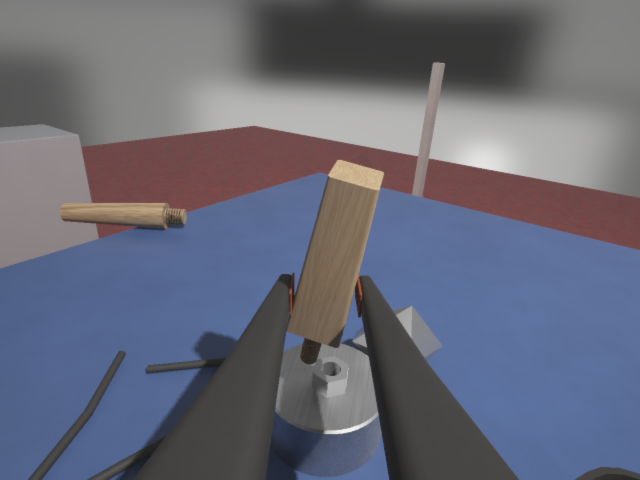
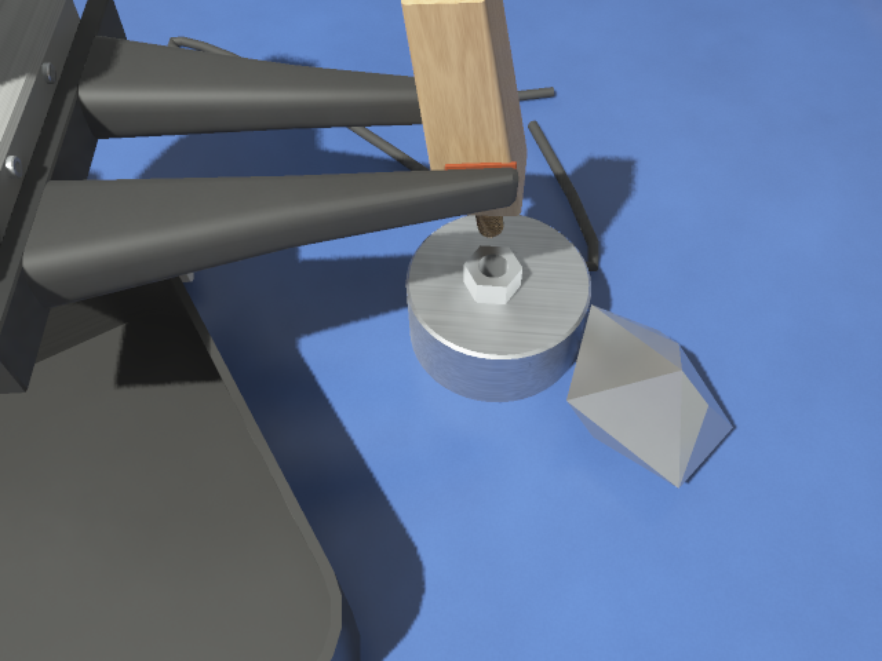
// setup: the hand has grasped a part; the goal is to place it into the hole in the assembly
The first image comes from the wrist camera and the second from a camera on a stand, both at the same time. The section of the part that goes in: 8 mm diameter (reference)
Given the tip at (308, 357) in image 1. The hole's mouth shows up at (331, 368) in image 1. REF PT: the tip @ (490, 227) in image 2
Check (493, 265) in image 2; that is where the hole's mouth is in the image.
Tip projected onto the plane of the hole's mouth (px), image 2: (490, 239)
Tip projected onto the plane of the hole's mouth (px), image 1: (308, 367)
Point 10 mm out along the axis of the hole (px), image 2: (494, 244)
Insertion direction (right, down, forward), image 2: [0.01, 0.56, 0.83]
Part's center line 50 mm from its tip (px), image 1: (331, 270)
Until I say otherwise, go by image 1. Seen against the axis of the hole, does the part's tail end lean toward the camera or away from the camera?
Toward
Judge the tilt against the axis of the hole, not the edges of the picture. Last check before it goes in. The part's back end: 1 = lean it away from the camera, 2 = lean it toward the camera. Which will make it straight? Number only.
1
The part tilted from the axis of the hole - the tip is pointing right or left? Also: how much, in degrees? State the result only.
Left, 8°
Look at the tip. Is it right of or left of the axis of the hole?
Left
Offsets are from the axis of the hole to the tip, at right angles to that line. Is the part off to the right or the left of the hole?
It's off to the left.
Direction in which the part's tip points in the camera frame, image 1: [-0.19, 0.82, 0.54]
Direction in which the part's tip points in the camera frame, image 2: [0.15, 0.42, 0.89]
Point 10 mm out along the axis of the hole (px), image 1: (332, 351)
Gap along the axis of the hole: 6 mm
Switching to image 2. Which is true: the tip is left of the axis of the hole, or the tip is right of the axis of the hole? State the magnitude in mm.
Left, 2 mm
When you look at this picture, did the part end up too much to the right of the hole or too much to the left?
left
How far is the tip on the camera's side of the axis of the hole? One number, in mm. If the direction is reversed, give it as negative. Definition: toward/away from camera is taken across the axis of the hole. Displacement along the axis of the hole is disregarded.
-10
